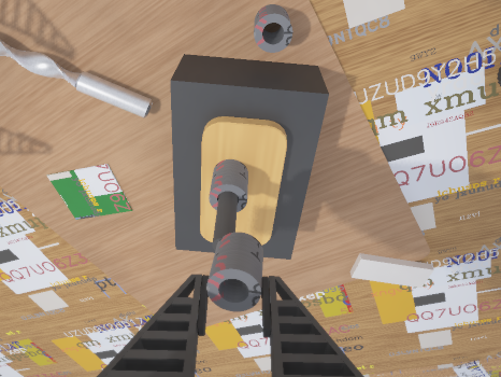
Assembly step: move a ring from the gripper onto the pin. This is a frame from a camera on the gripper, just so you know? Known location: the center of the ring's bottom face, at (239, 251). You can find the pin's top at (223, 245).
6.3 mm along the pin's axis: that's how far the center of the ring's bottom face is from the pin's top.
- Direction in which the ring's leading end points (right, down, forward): [0.11, -0.37, 0.92]
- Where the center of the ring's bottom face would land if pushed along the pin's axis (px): (240, 239)
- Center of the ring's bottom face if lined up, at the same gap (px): (222, 258)
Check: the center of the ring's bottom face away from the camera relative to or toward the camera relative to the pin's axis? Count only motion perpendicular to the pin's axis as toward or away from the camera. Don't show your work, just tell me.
Toward
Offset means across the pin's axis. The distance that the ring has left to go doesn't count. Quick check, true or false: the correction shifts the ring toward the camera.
False
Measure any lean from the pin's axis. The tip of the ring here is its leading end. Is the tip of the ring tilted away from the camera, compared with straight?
Yes
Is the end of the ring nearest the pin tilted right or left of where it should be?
right
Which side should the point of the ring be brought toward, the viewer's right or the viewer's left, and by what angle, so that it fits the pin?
The viewer's left, 4°
